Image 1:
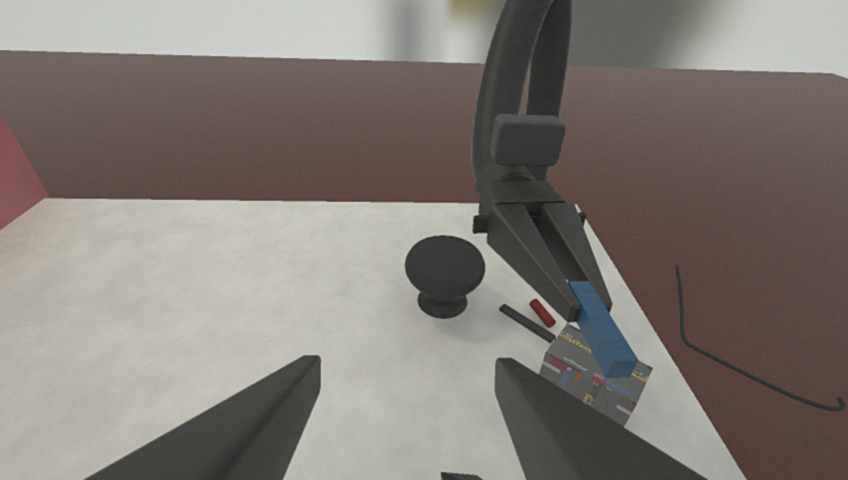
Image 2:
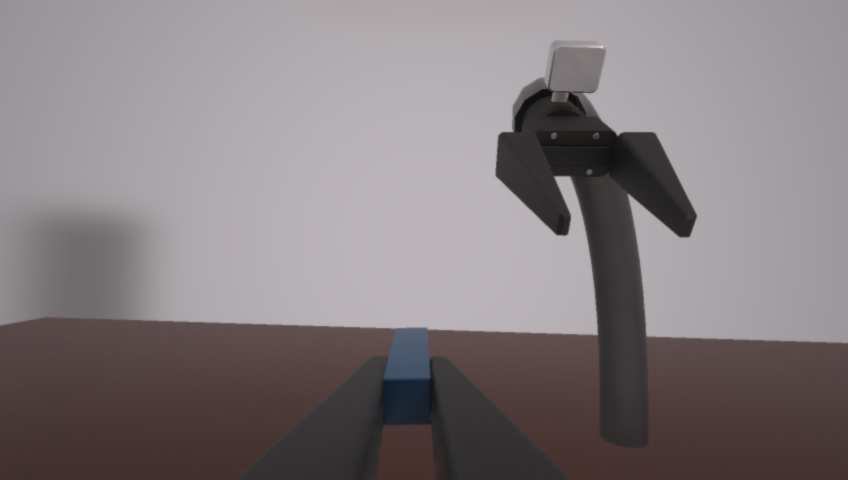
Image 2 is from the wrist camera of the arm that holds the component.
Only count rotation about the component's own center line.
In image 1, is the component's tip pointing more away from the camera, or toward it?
toward

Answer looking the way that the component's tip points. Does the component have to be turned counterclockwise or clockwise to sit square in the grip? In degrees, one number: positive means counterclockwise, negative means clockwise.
-2
